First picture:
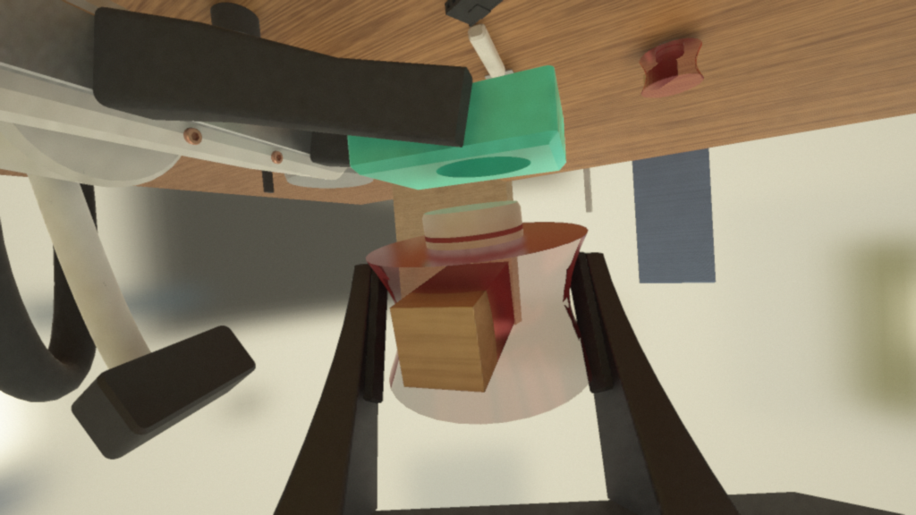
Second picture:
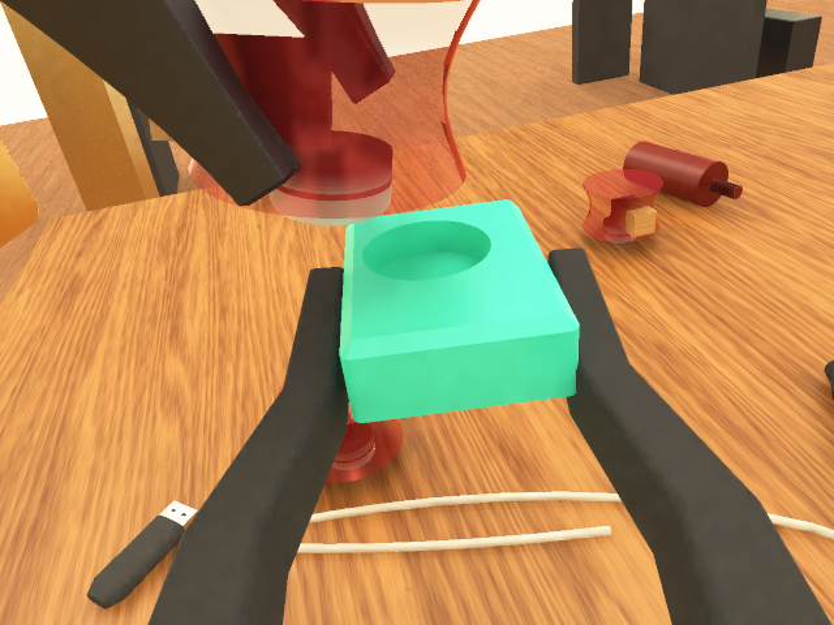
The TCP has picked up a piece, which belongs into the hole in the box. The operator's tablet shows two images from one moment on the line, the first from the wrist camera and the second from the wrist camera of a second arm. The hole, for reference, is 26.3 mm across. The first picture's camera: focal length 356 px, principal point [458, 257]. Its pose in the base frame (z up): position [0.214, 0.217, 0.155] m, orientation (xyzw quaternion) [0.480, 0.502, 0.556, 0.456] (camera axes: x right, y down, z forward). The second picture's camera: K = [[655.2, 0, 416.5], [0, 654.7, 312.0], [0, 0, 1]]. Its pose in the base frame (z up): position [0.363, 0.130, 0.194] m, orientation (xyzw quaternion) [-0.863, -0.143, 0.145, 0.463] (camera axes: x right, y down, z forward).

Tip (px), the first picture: [470, 207]
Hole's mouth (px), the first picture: [483, 168]
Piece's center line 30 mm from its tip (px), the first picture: [485, 327]
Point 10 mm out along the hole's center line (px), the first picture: [485, 204]
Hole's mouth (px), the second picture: [426, 248]
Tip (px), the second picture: [331, 202]
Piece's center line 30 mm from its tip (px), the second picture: [329, 37]
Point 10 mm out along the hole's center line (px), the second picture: [421, 202]
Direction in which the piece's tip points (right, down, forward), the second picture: [-0.06, 0.85, 0.52]
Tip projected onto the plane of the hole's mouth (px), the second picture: [341, 257]
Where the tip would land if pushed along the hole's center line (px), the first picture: [466, 155]
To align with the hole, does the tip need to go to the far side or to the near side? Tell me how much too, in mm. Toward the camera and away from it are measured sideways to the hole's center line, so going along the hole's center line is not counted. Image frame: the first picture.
Far side, 17 mm
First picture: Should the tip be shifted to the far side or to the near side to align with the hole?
Far side
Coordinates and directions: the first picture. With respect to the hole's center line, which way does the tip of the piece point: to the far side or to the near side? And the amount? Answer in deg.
Near side, 9 degrees
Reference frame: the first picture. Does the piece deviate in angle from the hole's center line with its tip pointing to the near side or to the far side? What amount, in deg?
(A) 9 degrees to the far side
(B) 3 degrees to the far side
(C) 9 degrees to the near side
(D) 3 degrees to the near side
C
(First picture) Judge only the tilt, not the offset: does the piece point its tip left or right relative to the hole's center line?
Left
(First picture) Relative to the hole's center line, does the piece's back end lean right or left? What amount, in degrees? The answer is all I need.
Right, 3 degrees
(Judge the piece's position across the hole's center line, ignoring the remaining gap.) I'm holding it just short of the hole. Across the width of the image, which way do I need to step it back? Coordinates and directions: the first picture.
To the right.
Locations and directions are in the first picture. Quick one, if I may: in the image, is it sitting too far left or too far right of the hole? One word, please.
left
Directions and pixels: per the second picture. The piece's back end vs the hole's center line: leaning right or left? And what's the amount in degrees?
Right, 9 degrees
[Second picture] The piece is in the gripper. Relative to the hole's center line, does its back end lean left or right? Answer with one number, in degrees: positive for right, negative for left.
9
